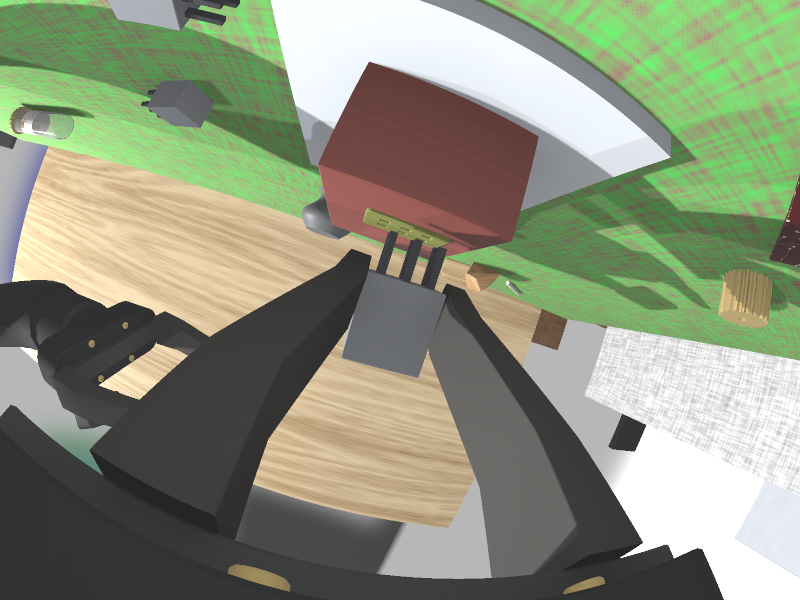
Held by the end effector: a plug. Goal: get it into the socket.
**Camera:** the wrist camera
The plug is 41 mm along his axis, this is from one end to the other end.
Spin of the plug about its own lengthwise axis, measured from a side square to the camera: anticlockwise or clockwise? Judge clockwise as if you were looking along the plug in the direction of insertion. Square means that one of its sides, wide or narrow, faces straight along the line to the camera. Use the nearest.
clockwise
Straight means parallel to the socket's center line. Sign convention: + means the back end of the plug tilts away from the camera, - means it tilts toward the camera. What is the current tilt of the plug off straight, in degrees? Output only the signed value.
+6
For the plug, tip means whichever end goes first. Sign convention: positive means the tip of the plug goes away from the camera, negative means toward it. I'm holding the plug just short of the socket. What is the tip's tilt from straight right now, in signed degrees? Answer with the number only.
-6
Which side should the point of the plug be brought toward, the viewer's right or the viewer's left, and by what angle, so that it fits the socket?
The viewer's right, 2°
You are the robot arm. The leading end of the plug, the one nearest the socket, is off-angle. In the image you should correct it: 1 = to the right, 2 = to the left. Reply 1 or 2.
1
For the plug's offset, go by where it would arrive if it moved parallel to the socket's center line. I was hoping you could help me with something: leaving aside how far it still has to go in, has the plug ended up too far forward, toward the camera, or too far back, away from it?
forward
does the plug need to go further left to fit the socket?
yes
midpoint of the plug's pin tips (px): (416, 240)
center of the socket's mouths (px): (403, 231)
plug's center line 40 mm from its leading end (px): (379, 356)
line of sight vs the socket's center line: 78 degrees
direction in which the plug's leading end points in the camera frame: [0.30, -0.95, -0.10]
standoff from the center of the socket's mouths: 0.0044 m
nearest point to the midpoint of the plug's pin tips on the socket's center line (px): (399, 242)
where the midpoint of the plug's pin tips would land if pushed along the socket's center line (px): (421, 228)
